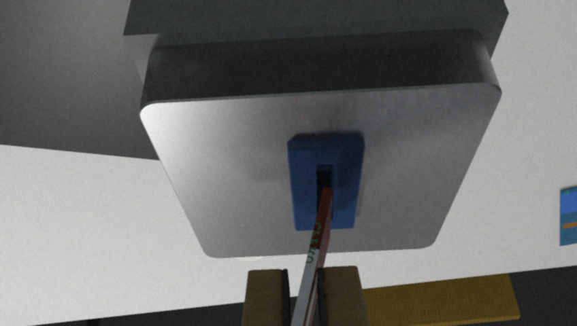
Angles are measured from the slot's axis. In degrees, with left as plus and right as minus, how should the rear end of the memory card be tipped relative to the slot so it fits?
-15°

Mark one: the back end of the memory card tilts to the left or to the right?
left

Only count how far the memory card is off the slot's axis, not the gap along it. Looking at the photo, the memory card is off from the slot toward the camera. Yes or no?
No

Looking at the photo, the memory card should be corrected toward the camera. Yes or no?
Yes

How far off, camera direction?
1.1 mm too far from the camera.
